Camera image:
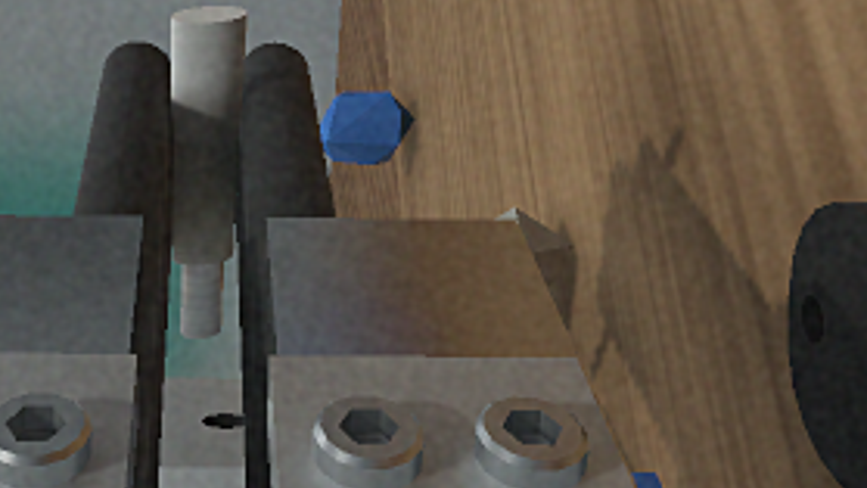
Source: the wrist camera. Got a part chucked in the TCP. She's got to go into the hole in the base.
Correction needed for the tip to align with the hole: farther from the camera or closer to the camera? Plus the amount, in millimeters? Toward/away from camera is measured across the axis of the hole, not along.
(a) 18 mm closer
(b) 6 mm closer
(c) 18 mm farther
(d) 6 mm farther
b
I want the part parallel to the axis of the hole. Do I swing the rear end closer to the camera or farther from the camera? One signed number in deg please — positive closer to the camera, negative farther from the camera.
-22
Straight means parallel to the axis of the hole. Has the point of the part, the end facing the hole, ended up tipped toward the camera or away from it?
Away from it
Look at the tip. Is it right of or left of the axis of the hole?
left
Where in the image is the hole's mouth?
(225, 421)
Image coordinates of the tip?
(201, 332)
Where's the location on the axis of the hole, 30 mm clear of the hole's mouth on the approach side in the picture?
(229, 162)
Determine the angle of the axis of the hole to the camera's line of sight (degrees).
53
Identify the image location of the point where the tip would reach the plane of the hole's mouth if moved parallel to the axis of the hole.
(200, 386)
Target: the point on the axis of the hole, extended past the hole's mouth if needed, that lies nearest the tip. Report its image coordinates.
(226, 364)
